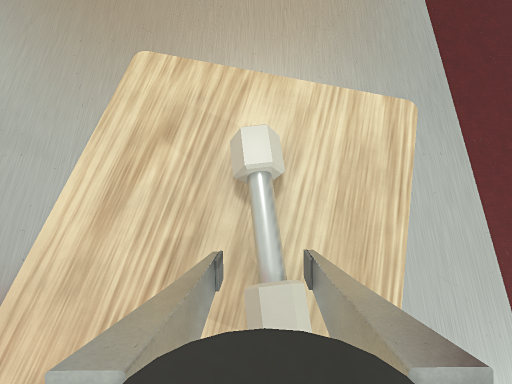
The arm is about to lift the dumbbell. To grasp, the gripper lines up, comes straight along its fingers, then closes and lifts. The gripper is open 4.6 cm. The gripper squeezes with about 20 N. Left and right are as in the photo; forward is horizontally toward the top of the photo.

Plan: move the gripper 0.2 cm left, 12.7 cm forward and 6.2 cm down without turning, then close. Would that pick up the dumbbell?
No.

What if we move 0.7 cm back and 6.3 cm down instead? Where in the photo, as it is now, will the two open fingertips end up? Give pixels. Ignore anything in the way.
(233, 283) and (293, 282)

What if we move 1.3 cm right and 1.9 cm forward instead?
(246, 232) and (324, 231)

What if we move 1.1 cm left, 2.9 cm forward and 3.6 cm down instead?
(216, 229) and (279, 228)

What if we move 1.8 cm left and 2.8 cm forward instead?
(195, 218) and (270, 216)
